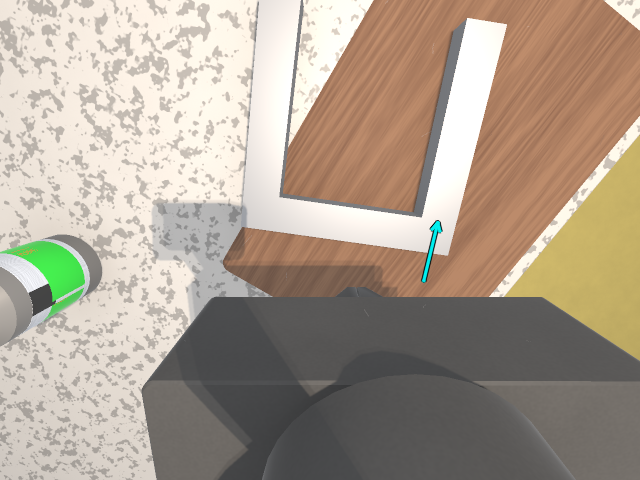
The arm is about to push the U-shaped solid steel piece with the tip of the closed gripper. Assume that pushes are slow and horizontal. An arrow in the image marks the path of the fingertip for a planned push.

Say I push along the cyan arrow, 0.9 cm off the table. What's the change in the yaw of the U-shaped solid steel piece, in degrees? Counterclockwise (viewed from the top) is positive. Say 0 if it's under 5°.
10

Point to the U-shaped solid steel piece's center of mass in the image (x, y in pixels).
(357, 157)
